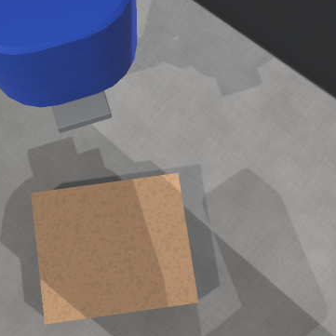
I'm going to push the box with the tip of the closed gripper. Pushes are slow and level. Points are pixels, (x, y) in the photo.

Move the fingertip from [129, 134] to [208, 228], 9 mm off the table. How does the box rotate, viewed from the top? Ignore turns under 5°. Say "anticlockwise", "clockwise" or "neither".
clockwise
